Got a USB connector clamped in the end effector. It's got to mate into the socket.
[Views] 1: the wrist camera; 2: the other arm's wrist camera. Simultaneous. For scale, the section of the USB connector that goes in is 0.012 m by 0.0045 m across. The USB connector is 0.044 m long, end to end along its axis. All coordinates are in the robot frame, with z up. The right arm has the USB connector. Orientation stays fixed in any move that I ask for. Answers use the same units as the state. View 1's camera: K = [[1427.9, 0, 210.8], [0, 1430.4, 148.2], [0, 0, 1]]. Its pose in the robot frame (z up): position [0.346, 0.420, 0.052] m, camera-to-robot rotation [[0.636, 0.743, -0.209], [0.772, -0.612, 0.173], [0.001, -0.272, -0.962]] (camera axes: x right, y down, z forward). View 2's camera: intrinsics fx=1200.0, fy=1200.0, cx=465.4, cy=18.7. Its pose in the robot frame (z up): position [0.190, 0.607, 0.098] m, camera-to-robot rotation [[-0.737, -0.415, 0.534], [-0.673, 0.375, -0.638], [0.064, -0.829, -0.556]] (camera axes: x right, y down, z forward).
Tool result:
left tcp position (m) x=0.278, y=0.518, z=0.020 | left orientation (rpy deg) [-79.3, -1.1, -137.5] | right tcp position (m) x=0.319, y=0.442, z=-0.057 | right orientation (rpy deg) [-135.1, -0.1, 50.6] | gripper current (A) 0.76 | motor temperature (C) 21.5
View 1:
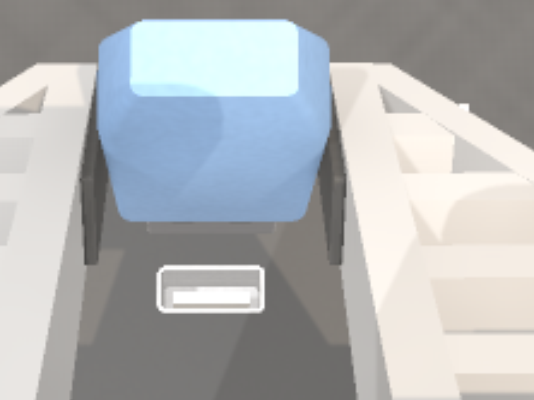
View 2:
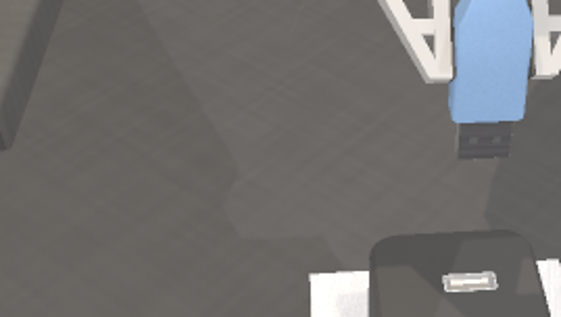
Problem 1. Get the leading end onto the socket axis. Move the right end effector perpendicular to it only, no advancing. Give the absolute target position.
x=0.319, y=0.442, z=-0.057
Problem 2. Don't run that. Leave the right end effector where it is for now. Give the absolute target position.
x=0.319, y=0.442, z=-0.057
